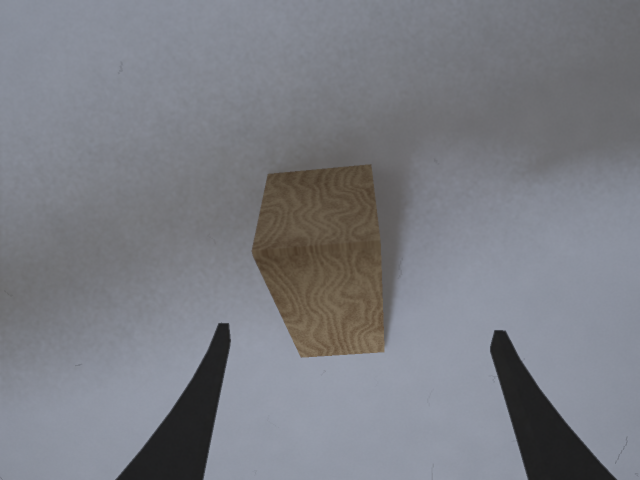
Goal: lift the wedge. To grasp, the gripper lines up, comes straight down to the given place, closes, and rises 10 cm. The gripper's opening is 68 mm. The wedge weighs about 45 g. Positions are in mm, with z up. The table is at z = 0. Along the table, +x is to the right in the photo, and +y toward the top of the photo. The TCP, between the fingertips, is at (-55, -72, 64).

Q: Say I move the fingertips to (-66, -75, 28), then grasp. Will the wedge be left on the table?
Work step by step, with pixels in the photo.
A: Open fingertips: (211, 258) and (427, 263)
Their height above the table: 28 mm
Way in: clear.
The fingers overlap it by 12 mm from their tips.
Width at the pads: 36 mm
Once gripped, the pads press on it about 10° from head-on.
Weight: about 45 g
Center of mass: (328, 268), 12 mm horizontally from the middle of where it's gripped
The pads can hold that.
Answer: No

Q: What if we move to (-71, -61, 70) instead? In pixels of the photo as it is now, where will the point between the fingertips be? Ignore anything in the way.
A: (294, 315)

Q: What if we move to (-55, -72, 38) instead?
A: (357, 274)

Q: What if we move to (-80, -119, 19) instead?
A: (282, 340)

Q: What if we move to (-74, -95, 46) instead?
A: (291, 347)
